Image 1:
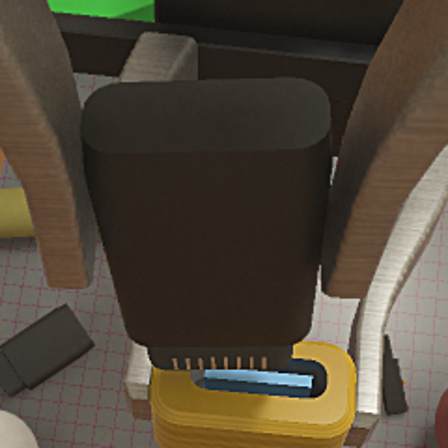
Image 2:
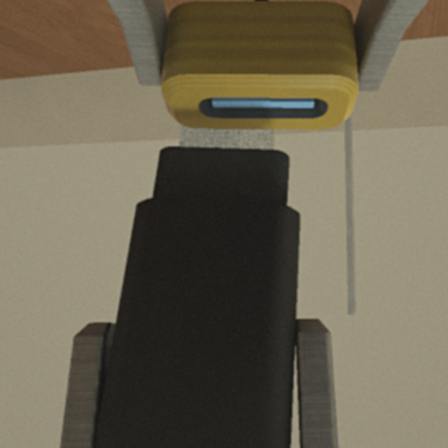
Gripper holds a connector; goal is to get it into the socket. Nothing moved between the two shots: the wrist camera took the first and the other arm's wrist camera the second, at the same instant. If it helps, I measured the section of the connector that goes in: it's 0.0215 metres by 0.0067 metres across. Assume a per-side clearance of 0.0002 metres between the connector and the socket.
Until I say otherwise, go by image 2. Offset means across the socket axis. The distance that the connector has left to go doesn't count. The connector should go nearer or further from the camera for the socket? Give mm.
Nearer, 1 mm.

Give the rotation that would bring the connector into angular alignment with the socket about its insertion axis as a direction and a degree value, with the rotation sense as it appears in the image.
clockwise 5 deg

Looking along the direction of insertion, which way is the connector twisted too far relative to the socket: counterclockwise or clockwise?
counterclockwise

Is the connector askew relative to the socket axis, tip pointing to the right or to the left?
right
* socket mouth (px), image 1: [258, 374]
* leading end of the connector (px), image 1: [220, 350]
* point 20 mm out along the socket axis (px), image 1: [269, 306]
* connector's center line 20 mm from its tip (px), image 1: [215, 273]
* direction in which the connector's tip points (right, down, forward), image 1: [0.05, 0.44, 0.89]
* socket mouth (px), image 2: [263, 108]
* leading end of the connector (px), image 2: [224, 155]
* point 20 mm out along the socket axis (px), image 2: [262, 222]
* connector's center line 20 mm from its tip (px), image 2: [211, 277]
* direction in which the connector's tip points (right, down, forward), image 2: [0.08, -0.92, 0.39]
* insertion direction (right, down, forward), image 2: [0.02, -0.92, 0.40]
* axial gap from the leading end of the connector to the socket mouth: 8 mm
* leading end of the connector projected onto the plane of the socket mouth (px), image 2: [226, 111]
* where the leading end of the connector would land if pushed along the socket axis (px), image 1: [218, 376]

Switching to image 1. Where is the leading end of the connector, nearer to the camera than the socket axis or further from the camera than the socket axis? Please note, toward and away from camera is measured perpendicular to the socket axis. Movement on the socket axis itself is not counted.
nearer
